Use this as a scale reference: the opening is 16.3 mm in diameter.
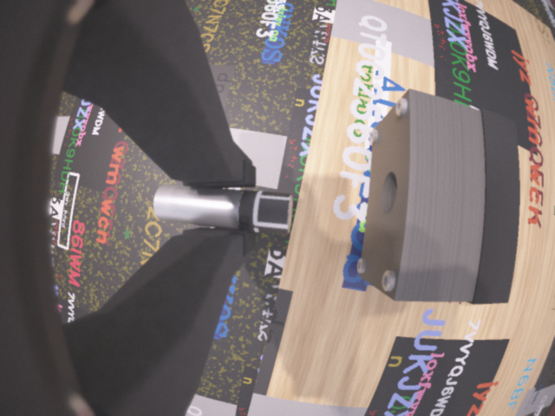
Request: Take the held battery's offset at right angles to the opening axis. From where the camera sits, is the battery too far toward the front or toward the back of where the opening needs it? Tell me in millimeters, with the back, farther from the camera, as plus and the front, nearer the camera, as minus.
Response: -6 mm

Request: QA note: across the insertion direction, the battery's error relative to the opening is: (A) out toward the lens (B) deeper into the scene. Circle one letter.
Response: A

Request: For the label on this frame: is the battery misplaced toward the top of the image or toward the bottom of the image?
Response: Bottom

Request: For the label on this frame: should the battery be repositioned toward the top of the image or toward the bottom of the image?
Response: Top

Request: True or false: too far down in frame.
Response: True

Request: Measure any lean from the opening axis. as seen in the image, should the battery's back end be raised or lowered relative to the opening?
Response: it should be raised.

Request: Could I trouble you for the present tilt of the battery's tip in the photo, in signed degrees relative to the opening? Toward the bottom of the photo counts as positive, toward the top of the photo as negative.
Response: -3°

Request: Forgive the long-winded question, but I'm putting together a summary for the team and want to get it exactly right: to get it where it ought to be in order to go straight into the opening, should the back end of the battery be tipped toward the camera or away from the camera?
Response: Toward
